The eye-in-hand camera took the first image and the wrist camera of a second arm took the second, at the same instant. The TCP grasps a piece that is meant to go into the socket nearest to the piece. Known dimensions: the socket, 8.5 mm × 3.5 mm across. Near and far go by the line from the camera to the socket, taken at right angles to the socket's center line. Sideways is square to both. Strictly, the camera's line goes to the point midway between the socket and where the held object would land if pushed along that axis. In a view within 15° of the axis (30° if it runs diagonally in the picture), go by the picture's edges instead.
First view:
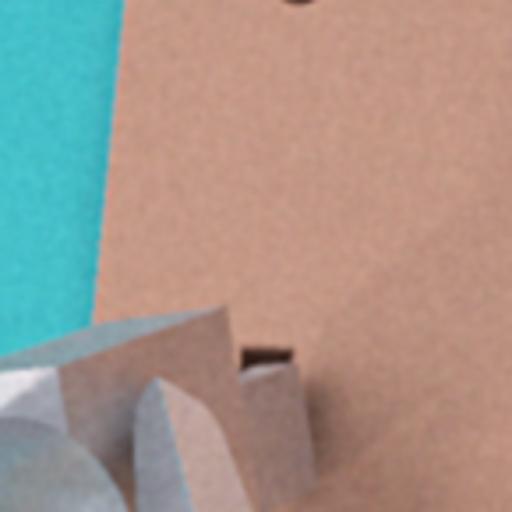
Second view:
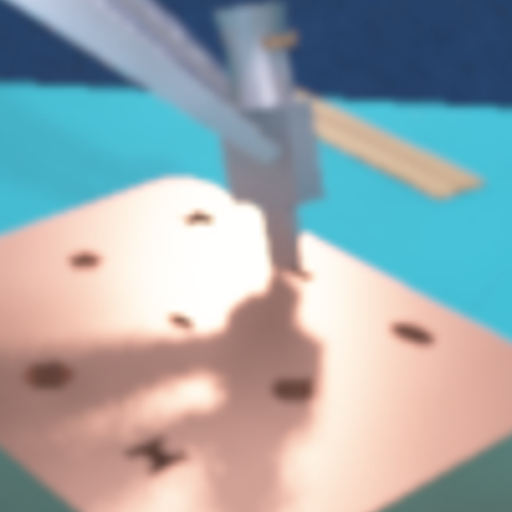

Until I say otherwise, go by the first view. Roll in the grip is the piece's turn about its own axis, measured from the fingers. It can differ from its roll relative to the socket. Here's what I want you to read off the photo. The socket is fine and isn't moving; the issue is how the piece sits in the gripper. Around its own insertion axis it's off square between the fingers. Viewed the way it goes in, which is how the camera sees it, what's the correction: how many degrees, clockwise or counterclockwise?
29.2 degrees counterclockwise
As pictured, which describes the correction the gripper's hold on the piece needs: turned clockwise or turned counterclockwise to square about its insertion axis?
It needs to be turned counterclockwise.
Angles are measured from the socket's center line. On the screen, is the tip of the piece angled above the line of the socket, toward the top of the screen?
Yes
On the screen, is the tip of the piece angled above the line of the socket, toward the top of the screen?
Yes
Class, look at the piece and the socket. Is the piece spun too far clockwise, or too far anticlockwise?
anticlockwise
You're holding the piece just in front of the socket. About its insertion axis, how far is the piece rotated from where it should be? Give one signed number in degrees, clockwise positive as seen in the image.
-7.5°
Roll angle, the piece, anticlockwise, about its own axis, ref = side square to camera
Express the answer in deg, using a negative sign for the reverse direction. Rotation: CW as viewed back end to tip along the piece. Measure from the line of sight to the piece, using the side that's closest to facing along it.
-17.2
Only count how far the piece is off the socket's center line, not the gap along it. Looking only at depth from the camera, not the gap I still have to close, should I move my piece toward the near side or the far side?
Toward the far side.
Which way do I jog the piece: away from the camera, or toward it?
away
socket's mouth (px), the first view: (259, 414)
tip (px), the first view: (288, 425)
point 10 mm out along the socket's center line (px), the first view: (200, 389)
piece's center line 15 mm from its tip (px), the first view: (178, 476)
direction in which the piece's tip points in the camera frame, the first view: [0.53, -0.25, 0.81]
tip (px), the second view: (285, 267)
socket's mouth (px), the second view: (297, 271)
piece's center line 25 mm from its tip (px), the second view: (268, 144)
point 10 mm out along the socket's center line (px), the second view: (300, 227)
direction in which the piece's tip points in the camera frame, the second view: [0.15, 0.95, 0.28]
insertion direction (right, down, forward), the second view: [-0.01, 0.83, 0.56]
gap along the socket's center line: 1.5 mm
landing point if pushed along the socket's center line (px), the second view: (285, 274)
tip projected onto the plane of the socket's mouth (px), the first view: (297, 428)
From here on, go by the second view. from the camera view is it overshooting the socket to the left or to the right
to the left
